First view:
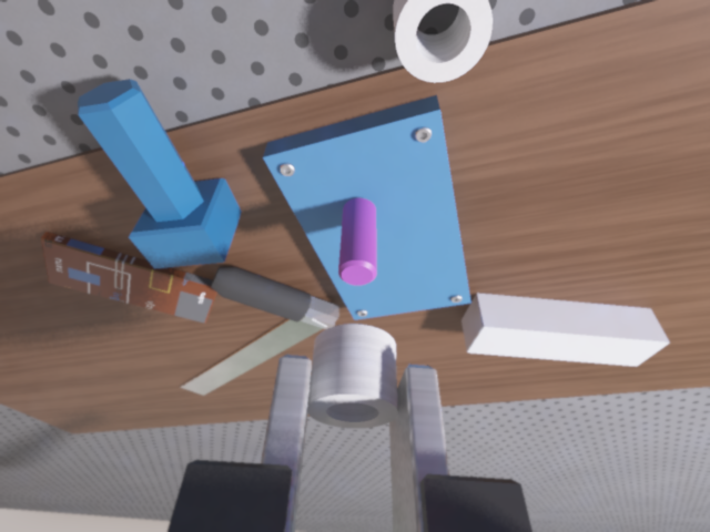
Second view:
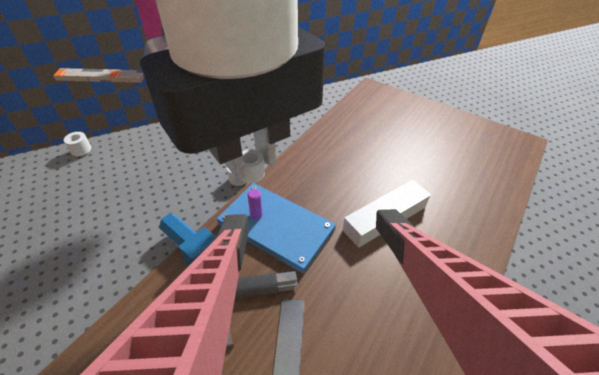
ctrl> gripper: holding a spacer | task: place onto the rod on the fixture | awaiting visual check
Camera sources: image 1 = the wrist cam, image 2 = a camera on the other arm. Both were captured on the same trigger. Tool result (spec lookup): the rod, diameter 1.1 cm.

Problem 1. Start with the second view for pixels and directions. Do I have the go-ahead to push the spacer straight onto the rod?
Yes. It's lined up and straight, so push it straight on.
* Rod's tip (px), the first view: (357, 275)
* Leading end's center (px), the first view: (354, 345)
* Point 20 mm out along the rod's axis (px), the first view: (355, 337)
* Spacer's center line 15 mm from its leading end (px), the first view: (352, 405)
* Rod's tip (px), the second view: (253, 193)
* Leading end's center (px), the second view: (251, 174)
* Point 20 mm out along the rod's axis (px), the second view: (252, 176)
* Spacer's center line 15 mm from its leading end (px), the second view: (250, 159)
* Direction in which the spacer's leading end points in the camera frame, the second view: [-0.02, 0.69, 0.73]
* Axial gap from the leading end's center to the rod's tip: 22 mm
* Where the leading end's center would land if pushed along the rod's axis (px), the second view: (254, 193)
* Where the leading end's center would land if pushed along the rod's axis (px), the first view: (357, 275)
